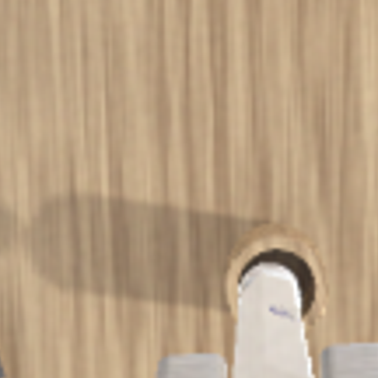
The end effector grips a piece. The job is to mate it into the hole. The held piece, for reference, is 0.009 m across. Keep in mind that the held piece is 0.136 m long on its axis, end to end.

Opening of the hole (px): (276, 288)
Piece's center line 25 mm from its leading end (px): (270, 312)
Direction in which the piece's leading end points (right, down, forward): [-0.02, -0.25, 0.97]
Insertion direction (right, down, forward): [-0.02, -0.24, 0.97]
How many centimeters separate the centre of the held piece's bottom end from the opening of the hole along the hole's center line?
Unclear when looking along the axis: probably 0.1 to 2.9 cm. A side view would settle it.
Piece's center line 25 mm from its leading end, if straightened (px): (270, 311)
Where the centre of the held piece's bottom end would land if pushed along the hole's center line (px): (268, 286)
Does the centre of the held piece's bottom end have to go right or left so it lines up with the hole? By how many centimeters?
0.1 cm right
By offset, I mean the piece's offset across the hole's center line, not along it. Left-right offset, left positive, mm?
1 mm
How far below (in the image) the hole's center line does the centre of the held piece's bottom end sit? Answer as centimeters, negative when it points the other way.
0.0
